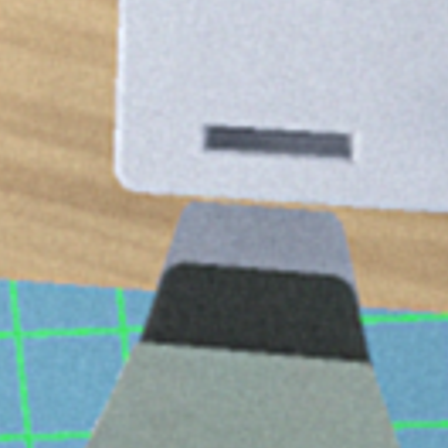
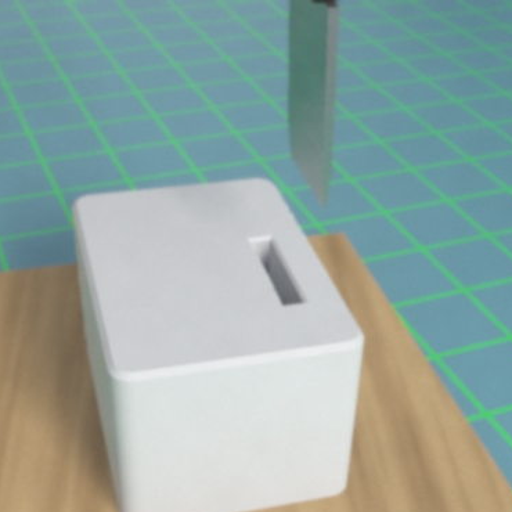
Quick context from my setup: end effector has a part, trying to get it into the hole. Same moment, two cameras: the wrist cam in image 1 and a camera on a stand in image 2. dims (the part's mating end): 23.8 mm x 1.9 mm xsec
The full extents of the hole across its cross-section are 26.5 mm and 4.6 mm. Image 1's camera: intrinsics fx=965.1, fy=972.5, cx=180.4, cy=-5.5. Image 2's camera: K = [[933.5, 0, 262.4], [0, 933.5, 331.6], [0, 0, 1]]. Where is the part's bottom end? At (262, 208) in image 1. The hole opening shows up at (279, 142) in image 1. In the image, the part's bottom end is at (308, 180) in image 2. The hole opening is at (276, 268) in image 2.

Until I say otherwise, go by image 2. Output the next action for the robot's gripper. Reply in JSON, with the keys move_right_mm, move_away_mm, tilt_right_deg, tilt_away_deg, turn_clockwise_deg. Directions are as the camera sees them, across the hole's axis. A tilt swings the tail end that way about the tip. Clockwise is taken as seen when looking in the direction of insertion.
{"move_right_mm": -5.6, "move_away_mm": 1.0, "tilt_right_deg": 2, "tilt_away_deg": 1, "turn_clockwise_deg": 0}
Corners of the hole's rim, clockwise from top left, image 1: (206, 125), (355, 134), (353, 159), (205, 150)
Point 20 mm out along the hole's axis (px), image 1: (280, 174)
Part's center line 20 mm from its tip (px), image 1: (259, 249)
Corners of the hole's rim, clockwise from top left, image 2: (251, 239), (270, 237), (304, 301), (283, 303)
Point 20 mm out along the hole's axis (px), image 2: (280, 187)
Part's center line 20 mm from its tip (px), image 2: (310, 87)
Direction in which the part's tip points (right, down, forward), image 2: [0.01, 0.79, 0.61]
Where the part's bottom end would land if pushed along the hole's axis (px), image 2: (301, 272)
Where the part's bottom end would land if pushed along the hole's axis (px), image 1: (263, 169)
